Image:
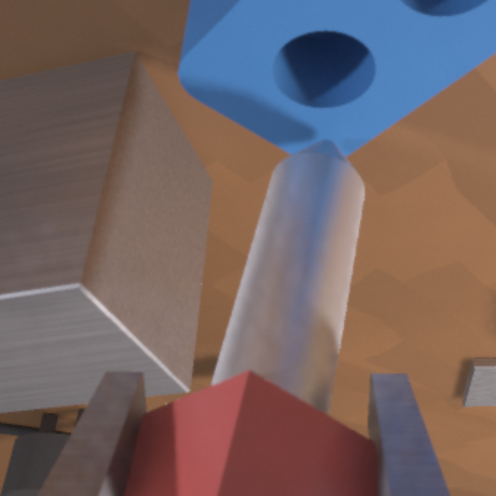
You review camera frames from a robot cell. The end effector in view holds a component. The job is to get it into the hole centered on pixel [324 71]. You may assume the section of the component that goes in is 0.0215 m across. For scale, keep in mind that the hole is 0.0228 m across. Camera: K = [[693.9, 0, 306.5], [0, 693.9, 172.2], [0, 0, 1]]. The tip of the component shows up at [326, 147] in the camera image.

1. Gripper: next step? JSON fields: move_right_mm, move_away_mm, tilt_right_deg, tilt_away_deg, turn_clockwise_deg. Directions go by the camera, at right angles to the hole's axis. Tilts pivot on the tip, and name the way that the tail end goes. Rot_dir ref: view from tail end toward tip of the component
{"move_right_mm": -0.2, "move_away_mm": -21.2, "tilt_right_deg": 10, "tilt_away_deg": 5, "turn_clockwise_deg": 0}

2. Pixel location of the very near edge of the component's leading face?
[326, 139]

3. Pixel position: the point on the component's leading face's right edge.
[337, 148]

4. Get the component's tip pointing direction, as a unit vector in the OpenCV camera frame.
[0.17, -0.71, 0.68]

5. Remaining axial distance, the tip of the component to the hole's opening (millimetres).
3.5 mm

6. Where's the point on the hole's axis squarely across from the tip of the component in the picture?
[324, 82]

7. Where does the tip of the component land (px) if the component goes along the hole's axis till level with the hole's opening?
[326, 136]
